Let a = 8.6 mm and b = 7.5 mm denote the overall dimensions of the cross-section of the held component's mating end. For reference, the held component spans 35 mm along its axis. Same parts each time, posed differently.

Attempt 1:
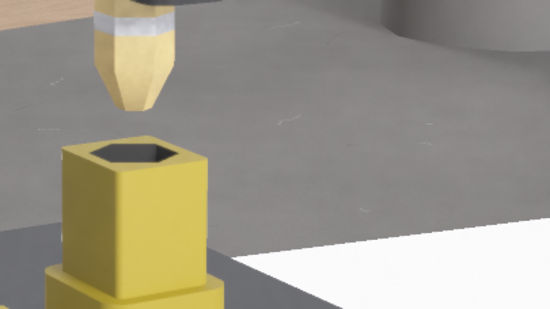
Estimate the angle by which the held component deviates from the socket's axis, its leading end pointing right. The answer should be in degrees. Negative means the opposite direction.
0.0
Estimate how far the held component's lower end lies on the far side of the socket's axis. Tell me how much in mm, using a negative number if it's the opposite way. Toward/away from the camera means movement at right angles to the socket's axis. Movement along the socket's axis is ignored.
0.0
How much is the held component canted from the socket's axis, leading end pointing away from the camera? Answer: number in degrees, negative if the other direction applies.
0.0
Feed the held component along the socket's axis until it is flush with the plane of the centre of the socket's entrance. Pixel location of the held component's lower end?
(134, 153)

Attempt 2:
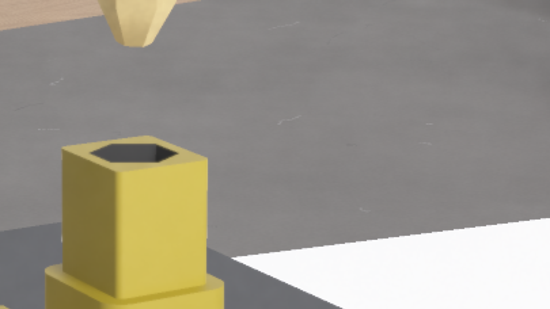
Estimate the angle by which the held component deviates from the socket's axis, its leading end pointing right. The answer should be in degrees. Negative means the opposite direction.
-2.7
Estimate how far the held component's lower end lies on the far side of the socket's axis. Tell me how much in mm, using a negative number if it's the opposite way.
0.6
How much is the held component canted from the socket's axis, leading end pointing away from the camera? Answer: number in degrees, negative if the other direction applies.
4.8
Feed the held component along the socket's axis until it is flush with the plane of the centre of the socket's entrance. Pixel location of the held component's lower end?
(133, 151)

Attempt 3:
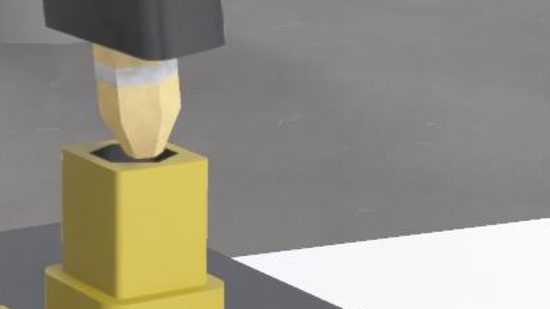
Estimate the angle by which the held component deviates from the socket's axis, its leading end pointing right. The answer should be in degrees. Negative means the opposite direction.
5.7
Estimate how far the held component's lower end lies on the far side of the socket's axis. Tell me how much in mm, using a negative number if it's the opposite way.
-6.0
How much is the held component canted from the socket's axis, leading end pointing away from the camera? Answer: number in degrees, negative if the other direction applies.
3.9
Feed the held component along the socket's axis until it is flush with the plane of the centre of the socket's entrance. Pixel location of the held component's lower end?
(144, 166)

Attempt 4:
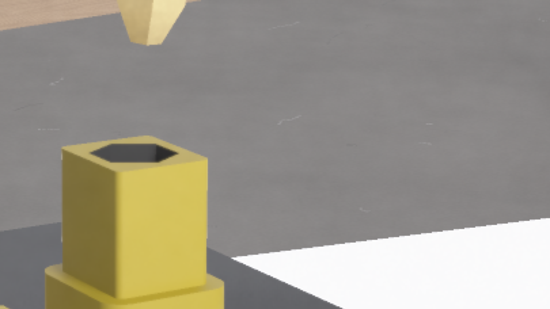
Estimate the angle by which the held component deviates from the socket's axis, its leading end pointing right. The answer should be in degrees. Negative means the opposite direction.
-5.0
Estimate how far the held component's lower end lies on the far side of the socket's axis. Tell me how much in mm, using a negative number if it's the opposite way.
3.0
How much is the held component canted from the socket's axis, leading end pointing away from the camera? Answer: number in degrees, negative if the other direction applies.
3.2
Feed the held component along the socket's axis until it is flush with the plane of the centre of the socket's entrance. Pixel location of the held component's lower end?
(144, 146)

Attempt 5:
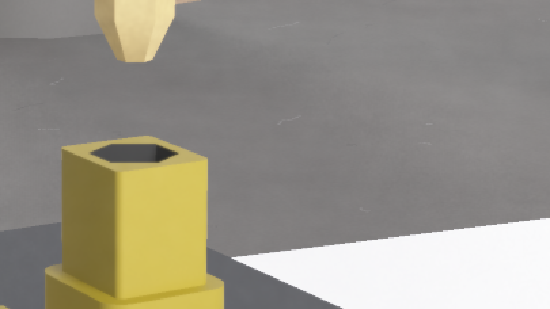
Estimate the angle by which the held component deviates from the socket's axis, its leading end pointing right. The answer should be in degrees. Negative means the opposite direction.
0.2
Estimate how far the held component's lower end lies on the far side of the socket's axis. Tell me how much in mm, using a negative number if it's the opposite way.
0.1
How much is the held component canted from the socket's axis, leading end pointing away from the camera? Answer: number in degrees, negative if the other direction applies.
-0.4
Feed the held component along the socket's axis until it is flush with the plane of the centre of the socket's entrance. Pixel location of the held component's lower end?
(134, 153)
